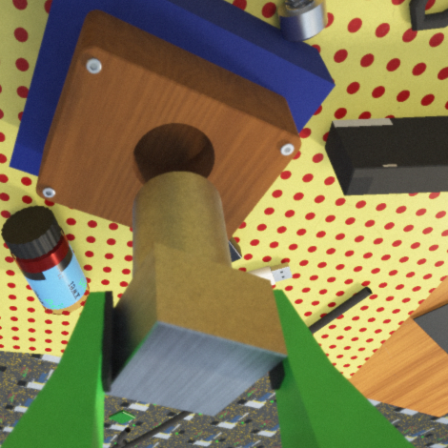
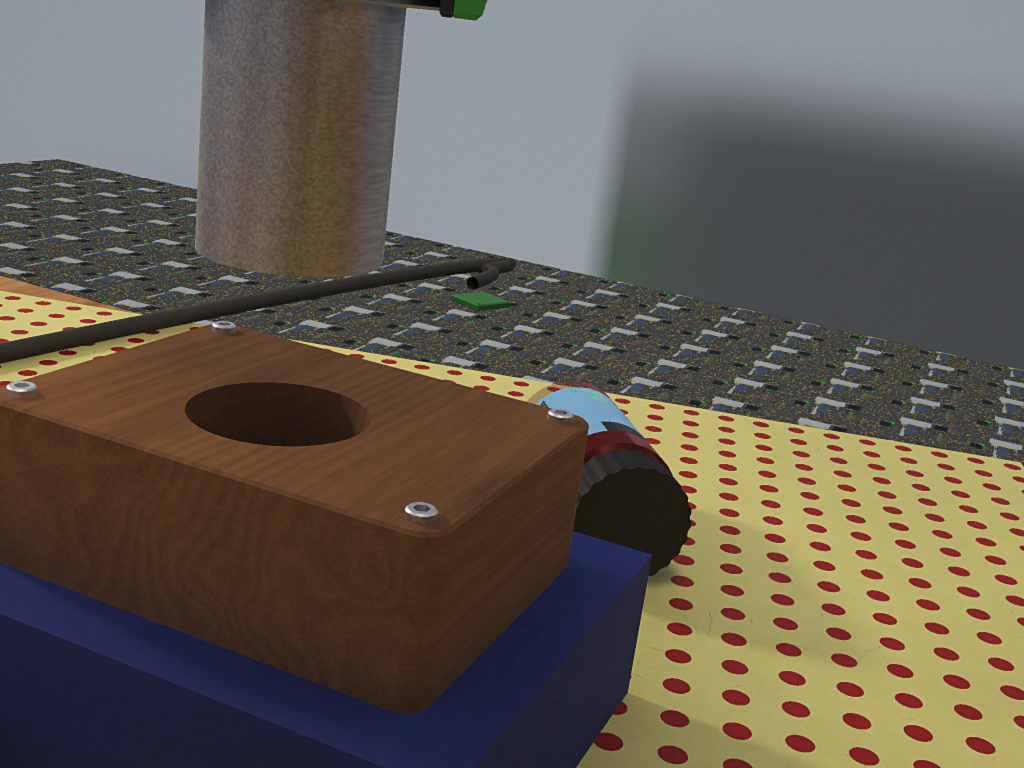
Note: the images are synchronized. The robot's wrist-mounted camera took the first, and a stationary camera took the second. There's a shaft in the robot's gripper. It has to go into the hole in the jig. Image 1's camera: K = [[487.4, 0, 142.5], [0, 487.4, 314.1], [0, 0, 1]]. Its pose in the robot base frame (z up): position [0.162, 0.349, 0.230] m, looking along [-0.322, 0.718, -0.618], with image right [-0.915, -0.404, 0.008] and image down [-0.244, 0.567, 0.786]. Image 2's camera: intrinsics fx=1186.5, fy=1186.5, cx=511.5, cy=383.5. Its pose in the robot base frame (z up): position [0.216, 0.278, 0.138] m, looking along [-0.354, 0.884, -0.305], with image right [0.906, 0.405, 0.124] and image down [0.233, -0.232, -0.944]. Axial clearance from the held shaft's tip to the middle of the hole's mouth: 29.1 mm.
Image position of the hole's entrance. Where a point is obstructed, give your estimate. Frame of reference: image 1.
[173, 161]
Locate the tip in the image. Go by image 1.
[176, 208]
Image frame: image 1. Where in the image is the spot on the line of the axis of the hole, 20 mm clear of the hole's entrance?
[175, 193]
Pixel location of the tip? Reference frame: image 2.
[290, 253]
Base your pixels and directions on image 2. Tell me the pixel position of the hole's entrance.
[279, 412]
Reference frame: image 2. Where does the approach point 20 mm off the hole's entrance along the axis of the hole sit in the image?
[286, 304]
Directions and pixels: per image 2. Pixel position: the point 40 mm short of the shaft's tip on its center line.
[306, 11]
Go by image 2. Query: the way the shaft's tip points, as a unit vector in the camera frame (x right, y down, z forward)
[-0.12, 0.94, 0.31]
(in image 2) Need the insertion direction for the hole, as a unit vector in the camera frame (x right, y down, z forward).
[-0.12, 0.94, 0.30]
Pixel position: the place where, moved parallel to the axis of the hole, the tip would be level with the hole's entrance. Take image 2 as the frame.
[279, 412]
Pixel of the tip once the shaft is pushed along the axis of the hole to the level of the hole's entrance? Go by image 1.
[173, 160]
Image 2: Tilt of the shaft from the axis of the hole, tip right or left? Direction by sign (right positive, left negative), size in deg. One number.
0
